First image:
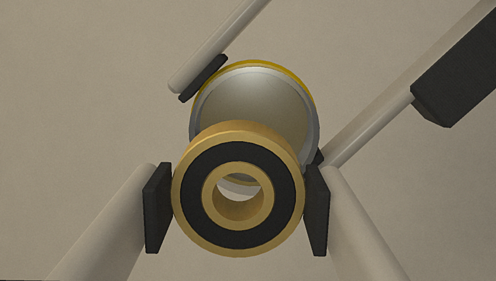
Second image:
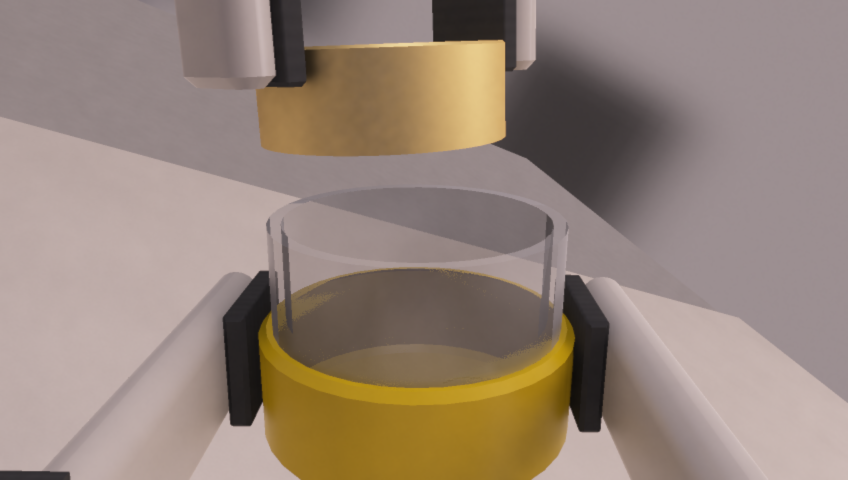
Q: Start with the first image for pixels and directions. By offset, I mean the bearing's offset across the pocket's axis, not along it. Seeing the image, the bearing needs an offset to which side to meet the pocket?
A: The right
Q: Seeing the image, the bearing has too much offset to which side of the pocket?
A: The left
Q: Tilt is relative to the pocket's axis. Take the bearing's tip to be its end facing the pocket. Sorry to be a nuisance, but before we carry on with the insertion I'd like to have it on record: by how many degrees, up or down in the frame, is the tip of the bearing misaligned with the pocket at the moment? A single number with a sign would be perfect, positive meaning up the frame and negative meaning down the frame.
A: +3°
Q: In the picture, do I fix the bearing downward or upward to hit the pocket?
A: Fix it upward in the picture.
